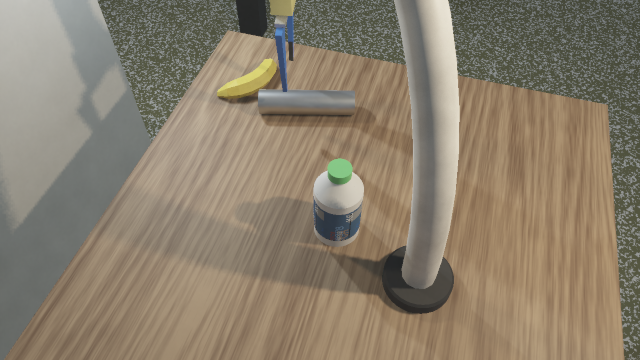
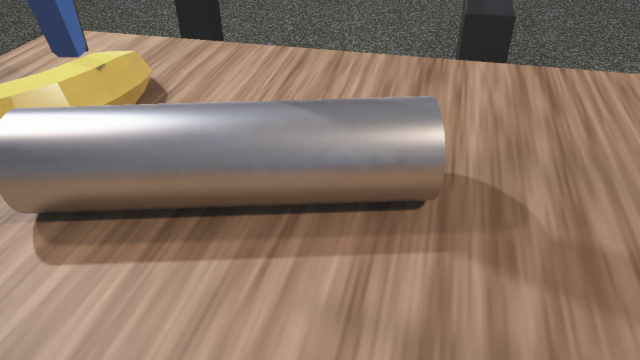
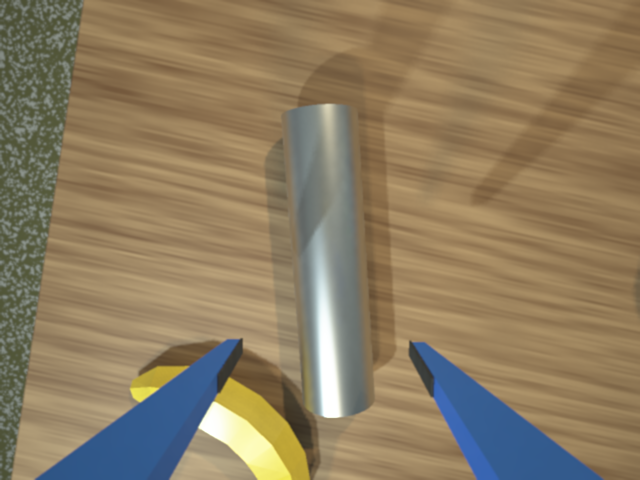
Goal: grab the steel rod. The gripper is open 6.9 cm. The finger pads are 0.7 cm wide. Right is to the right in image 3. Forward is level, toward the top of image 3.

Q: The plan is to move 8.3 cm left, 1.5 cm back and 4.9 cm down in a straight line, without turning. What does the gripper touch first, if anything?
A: Nothing
